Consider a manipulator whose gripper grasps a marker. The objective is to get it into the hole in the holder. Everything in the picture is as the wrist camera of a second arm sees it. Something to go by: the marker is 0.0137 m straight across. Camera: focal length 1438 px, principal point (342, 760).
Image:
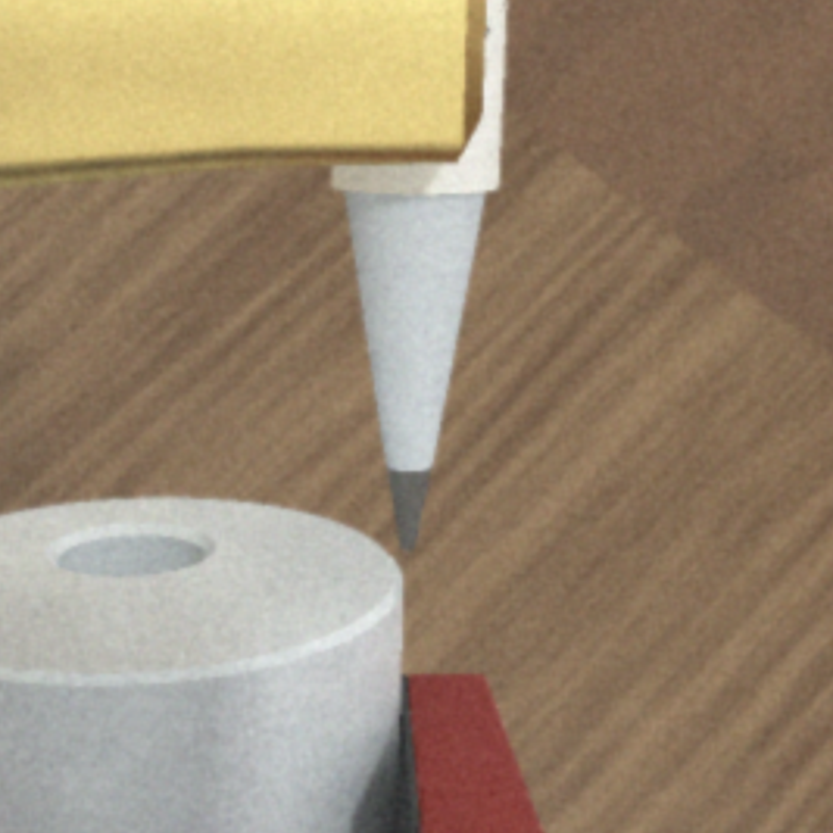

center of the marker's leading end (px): (407, 548)
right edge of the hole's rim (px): (206, 546)
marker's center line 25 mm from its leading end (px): (413, 265)
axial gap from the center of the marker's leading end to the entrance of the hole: 1 mm
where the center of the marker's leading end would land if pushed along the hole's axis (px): (407, 561)

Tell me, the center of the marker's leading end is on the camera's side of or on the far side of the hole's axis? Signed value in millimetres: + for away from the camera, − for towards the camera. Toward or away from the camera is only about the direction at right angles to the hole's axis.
-5

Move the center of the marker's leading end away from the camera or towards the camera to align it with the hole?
away

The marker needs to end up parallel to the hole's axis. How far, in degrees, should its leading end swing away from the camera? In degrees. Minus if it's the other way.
0
